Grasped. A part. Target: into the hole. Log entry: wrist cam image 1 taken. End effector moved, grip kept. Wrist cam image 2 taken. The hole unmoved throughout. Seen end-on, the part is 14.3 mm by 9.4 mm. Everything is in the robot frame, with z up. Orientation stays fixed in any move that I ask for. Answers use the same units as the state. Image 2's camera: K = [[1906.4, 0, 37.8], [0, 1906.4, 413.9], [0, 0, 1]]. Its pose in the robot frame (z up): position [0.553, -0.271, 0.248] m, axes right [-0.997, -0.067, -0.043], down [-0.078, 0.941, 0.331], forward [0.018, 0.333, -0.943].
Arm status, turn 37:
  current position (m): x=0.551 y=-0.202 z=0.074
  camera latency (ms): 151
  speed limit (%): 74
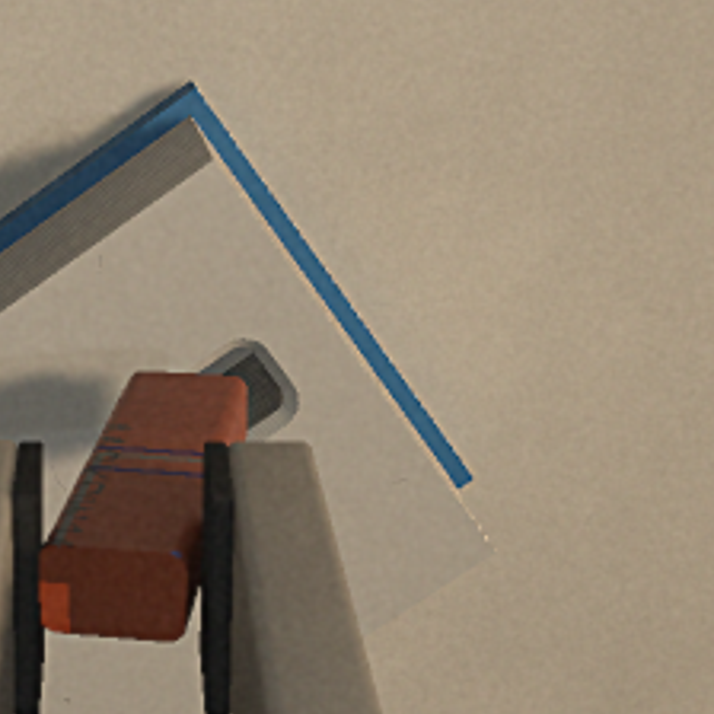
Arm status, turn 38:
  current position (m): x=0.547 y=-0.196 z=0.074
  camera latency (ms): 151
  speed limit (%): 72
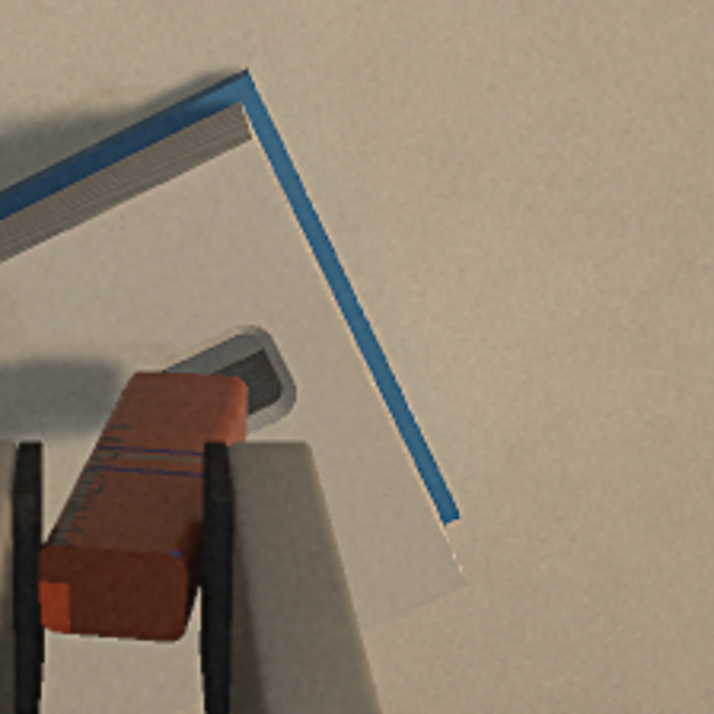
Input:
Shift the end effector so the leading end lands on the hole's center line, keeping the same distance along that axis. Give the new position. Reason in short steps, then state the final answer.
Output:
Now at x=0.547 y=-0.196 z=0.074
Move by x=-0.004 y=0.001 z=0.000
x: 0.547 - 0.004 = 0.543
y: -0.196 + 0.001 = -0.195
z: 0.074 + 0.000 = 0.074
Answer: x=0.543 y=-0.195 z=0.074

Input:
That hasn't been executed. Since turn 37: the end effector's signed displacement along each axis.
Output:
x=-0.004 y=0.006 z=0.000
